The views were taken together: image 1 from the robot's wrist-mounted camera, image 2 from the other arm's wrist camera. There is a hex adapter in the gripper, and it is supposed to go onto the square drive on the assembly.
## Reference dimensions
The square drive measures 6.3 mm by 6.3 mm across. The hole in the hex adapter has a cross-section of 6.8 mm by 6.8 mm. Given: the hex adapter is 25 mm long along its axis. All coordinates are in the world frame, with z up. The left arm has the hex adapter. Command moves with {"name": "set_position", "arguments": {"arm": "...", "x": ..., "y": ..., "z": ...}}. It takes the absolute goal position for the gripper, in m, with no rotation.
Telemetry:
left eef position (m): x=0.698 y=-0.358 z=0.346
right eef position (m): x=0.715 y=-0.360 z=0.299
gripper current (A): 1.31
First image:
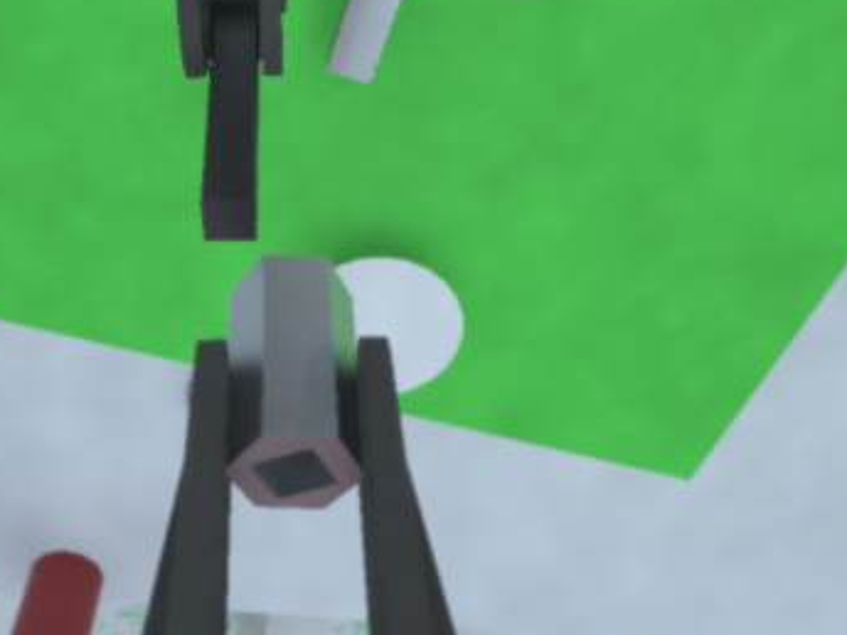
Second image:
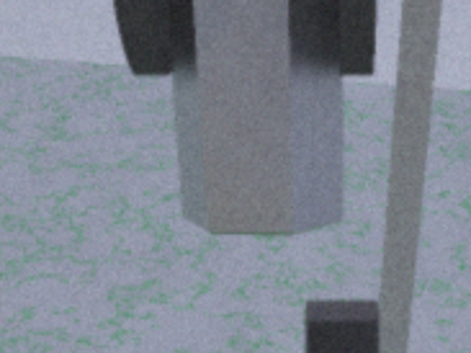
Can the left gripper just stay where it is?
{"name": "set_position", "arguments": {"arm": "left", "x": 0.698, "y": -0.358, "z": 0.346}}
